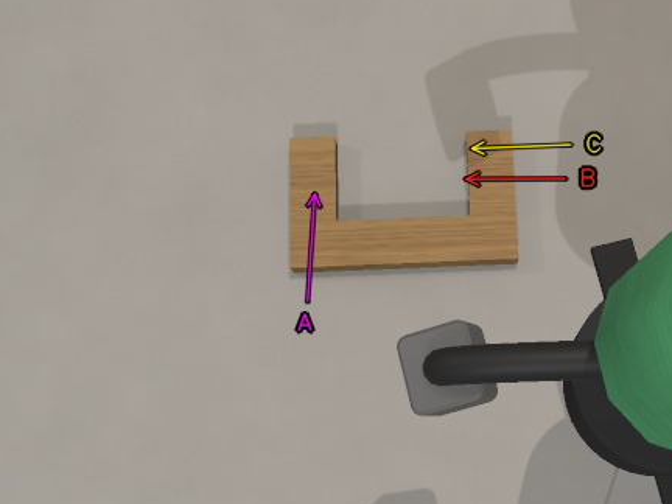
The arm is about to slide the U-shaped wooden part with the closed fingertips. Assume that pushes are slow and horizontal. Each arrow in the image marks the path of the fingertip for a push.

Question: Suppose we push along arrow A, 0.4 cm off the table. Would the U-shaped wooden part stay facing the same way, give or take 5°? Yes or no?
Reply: No
